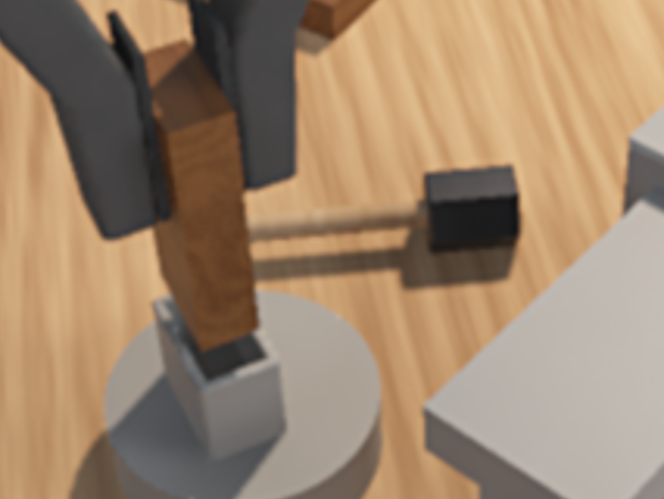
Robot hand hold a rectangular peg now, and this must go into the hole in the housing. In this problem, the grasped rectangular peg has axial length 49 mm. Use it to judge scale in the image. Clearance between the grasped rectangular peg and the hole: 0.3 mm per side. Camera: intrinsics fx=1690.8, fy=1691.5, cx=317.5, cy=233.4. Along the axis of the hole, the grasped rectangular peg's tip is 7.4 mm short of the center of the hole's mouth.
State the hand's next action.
It's lined up and straight, so push it straight in.
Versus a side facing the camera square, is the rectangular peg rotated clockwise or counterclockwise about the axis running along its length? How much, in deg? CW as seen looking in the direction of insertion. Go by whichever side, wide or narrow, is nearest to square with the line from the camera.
15.6° counterclockwise
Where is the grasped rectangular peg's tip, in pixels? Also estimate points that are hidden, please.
[209, 301]
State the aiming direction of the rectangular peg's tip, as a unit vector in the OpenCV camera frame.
[0.06, 0.70, 0.71]
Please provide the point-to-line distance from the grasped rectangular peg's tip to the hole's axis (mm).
0.1
